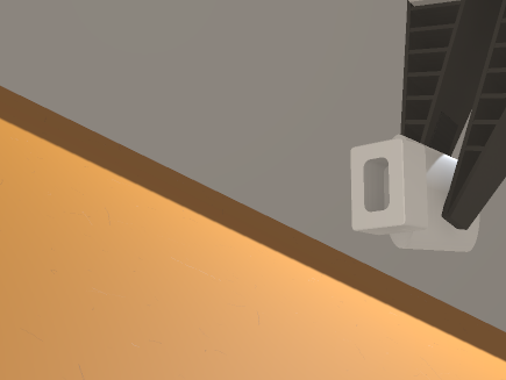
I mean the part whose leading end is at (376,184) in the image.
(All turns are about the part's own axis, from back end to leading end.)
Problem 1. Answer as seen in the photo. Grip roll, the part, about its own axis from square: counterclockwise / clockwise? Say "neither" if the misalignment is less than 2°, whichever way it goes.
counterclockwise

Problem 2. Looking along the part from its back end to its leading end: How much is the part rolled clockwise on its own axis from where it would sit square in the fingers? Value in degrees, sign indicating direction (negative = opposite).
12

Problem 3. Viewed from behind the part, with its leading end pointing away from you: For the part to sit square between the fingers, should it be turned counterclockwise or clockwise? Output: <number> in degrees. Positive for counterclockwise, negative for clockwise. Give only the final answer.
12
